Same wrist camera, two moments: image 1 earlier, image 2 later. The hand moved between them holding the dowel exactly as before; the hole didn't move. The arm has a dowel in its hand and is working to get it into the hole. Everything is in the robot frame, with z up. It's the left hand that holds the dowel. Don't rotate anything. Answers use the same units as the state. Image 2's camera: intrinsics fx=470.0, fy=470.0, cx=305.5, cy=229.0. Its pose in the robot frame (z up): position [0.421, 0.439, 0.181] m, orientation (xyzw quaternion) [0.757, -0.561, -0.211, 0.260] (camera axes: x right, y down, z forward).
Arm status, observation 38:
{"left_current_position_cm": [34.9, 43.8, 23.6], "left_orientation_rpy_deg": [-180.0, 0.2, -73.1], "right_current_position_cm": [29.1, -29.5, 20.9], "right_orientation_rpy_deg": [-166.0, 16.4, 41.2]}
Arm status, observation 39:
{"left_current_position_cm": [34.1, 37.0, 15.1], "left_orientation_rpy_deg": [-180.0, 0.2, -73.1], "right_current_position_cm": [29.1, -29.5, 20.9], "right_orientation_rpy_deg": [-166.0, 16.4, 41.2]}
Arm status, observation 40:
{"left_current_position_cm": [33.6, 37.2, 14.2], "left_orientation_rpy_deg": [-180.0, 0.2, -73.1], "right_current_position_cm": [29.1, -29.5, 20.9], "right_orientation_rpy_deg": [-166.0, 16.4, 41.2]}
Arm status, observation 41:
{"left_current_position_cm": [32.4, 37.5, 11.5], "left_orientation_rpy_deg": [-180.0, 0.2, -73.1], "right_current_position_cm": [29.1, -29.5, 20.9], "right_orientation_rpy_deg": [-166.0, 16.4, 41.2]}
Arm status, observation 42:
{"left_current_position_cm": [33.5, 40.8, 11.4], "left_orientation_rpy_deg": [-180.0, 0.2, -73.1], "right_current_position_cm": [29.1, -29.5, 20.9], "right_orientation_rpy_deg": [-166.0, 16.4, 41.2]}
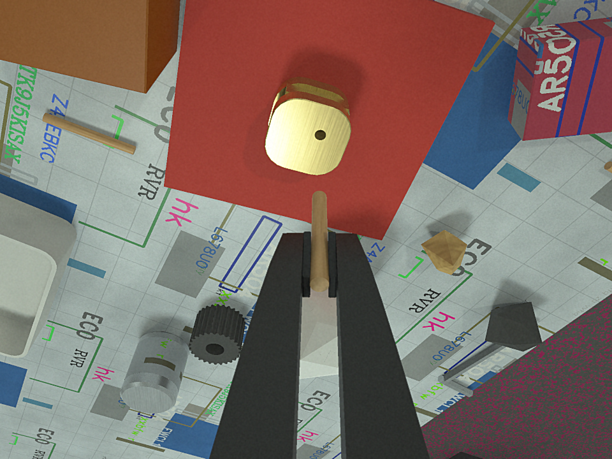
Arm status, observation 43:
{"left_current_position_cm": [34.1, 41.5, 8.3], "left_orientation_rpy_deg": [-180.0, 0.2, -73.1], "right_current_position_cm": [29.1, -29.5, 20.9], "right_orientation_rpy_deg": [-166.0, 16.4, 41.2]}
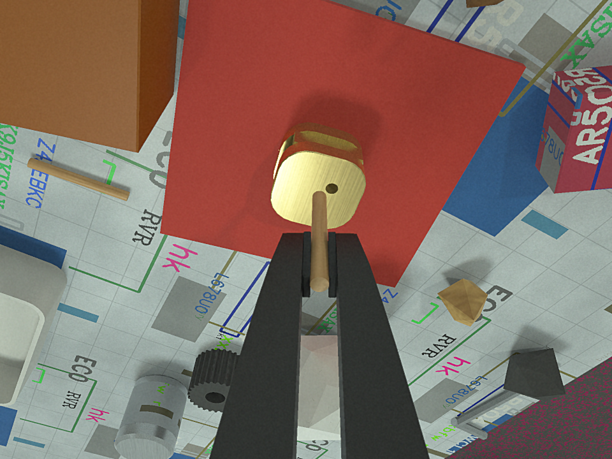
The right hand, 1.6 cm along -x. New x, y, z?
[27.5, -29.5, 20.9]
